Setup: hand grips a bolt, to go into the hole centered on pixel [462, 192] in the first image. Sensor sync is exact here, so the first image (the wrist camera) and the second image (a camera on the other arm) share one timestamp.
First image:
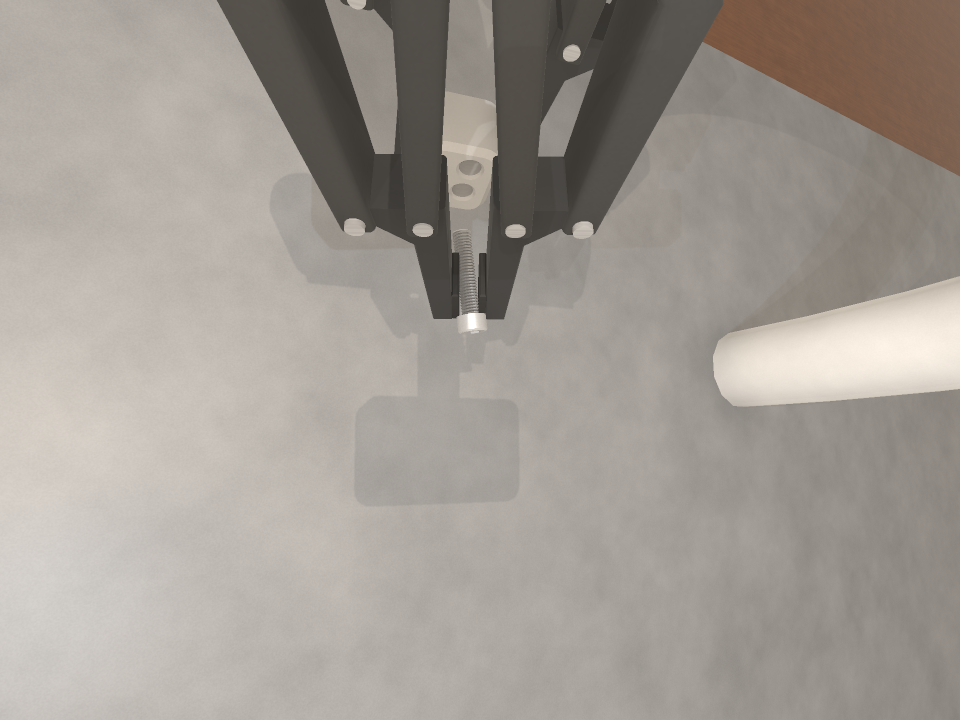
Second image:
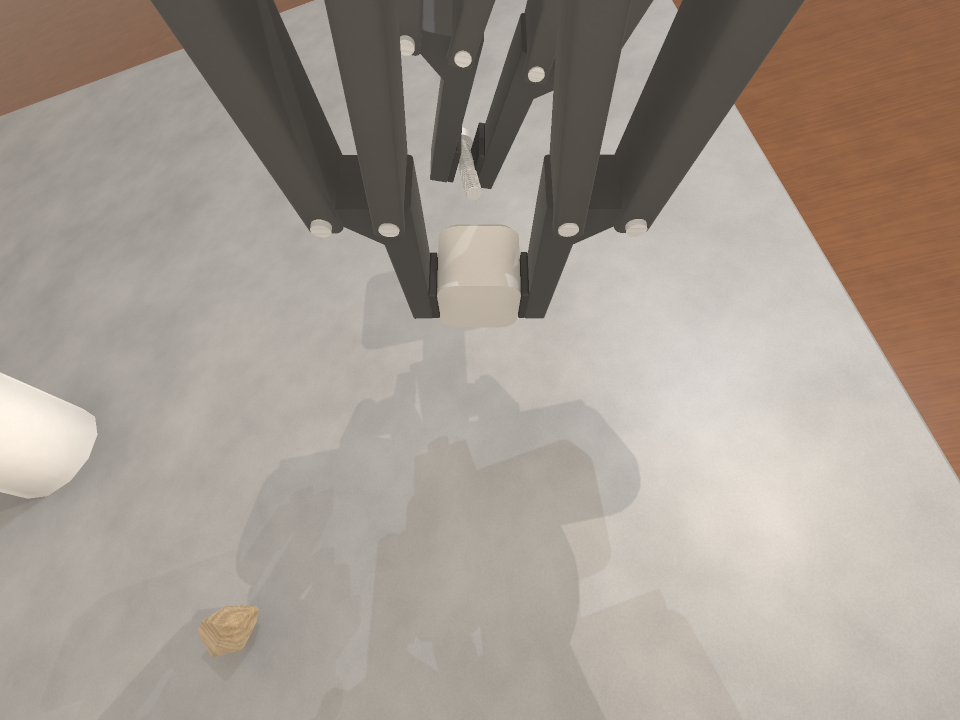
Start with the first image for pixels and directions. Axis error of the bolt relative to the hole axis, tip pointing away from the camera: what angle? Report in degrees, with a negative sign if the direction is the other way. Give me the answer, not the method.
-15

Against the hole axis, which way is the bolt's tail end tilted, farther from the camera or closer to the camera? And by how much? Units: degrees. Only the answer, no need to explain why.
15° farther

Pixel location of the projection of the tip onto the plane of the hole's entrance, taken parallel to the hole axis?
[461, 180]

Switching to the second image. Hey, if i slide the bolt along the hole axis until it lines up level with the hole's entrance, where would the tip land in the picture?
[474, 245]

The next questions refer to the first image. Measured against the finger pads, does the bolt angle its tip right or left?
left

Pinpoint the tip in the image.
[461, 232]

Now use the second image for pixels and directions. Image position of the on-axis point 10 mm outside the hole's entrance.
[469, 229]

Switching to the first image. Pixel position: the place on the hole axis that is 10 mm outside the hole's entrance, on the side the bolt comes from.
[462, 216]

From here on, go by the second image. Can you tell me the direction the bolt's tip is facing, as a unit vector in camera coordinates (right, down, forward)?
[0.18, 0.83, -0.53]

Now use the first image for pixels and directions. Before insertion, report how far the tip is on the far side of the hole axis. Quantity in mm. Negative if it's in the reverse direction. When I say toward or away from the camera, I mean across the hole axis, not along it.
-6

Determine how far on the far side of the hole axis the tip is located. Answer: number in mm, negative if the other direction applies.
-6

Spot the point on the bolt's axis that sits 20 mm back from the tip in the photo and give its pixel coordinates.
[468, 292]

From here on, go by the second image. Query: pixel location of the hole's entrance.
[469, 255]

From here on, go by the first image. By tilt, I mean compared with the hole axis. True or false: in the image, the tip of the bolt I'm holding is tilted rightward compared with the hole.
False

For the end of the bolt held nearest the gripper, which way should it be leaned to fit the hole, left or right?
left

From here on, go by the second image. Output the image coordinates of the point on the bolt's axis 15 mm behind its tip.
[466, 166]

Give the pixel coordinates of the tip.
[474, 194]

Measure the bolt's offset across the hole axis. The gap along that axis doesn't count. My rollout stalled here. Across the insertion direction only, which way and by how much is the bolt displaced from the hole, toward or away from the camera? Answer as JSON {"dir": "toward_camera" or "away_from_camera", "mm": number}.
{"dir": "toward_camera", "mm": 6}

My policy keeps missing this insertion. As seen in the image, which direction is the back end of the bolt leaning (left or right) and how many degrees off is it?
Left, 10 degrees

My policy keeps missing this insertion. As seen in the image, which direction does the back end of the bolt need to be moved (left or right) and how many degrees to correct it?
Right, 10 degrees
